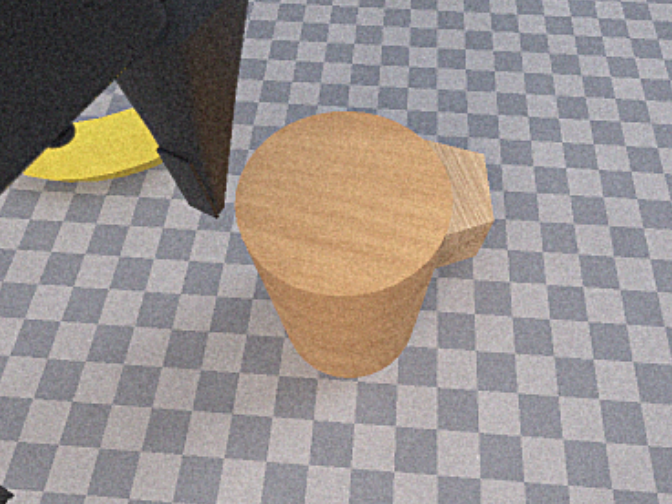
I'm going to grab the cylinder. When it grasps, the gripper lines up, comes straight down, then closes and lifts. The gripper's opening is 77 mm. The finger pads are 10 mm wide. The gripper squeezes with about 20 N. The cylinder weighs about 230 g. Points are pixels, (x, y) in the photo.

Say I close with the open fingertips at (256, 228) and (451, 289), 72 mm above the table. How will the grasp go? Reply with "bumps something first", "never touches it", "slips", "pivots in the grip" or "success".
success
